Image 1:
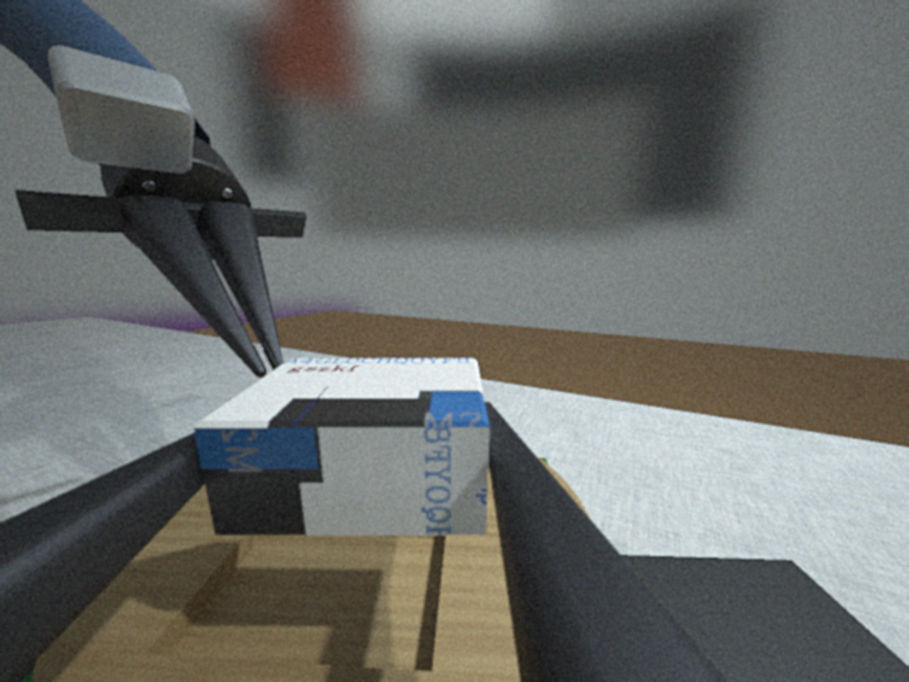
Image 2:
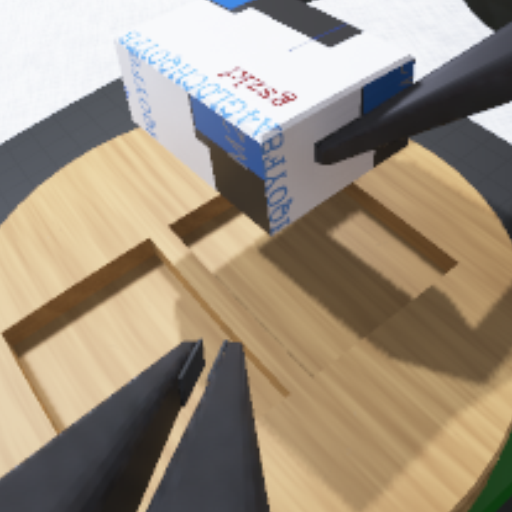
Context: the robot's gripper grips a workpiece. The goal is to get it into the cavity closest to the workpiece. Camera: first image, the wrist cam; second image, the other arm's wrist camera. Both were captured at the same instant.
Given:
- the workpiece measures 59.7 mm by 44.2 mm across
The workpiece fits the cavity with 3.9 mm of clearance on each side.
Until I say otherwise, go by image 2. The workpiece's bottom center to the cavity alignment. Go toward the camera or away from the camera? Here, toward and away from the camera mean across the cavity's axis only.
toward
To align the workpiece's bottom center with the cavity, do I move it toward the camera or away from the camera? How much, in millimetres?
toward, 12.3 mm
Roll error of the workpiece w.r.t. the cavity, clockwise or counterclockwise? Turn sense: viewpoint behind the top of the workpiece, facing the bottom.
counterclockwise
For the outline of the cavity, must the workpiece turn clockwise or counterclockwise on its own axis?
clockwise
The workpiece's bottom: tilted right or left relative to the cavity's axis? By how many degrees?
left, 2°
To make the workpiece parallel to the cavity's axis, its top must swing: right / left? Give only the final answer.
left
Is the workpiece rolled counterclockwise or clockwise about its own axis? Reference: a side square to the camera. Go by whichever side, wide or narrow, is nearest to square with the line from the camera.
counterclockwise
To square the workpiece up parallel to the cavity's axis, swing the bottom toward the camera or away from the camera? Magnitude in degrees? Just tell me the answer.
away, 1°
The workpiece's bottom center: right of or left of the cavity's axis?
left
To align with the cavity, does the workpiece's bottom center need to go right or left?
right
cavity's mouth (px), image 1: [329, 569]
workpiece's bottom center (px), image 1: [372, 477]
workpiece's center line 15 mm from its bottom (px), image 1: [369, 428]
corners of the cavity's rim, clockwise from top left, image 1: [267, 507], [448, 515], [432, 671], [145, 653]
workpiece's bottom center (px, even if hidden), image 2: [263, 133]
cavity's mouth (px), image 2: [306, 243]
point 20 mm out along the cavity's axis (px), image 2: [300, 193]
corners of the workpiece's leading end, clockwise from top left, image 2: [138, 123], [258, 61], [401, 148], [272, 234]
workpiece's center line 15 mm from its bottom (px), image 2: [258, 86]
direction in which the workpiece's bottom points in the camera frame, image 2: [-0.01, 0.67, 0.74]
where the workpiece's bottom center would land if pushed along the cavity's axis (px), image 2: [276, 216]
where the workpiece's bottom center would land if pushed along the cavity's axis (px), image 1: [376, 572]
